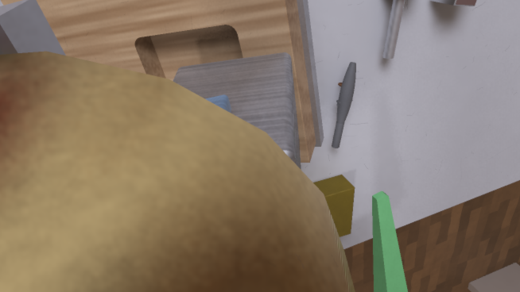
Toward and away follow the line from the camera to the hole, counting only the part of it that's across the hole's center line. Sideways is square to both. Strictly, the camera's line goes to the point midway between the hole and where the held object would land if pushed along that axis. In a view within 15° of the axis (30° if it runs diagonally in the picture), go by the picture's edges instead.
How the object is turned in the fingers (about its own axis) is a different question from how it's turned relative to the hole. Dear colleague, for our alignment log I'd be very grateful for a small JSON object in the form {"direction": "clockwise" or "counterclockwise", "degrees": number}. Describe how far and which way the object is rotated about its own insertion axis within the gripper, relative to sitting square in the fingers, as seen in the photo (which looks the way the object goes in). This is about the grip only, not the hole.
{"direction": "clockwise", "degrees": 3}
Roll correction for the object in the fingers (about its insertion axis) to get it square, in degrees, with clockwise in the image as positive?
-3°
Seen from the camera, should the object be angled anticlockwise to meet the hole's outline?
Yes
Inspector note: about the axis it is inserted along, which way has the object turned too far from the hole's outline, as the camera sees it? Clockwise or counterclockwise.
clockwise
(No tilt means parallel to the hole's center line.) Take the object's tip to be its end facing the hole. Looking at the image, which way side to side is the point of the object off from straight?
Left
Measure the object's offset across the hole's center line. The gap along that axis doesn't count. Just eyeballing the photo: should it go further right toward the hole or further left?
It should go further left.
